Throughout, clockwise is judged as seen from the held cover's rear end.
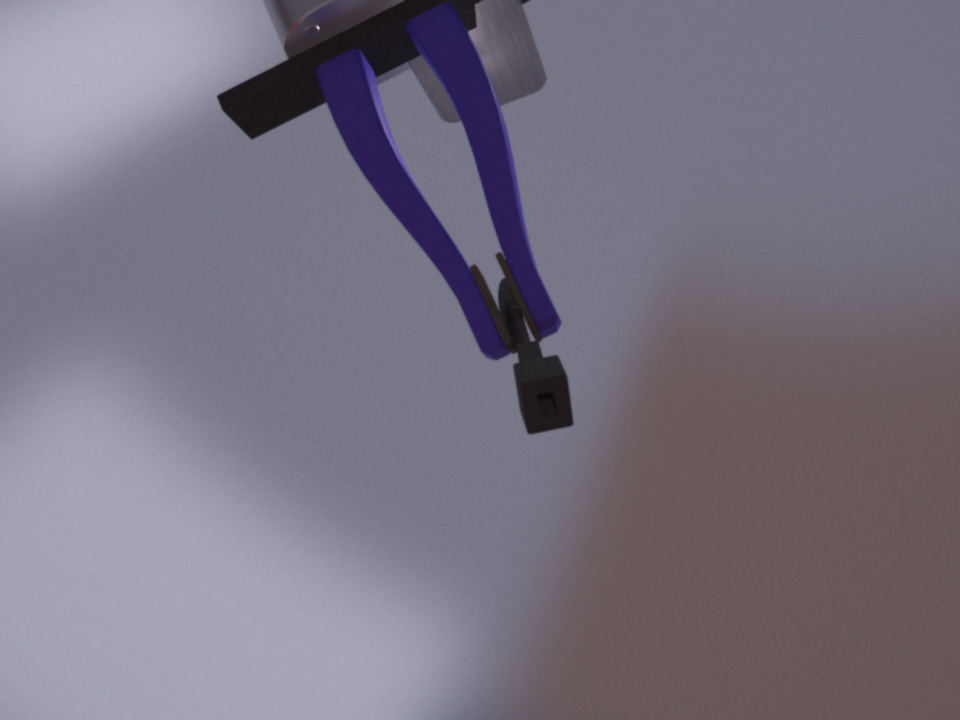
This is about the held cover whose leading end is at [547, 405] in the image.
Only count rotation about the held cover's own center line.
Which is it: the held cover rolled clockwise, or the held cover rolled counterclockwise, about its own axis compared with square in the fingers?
Counterclockwise
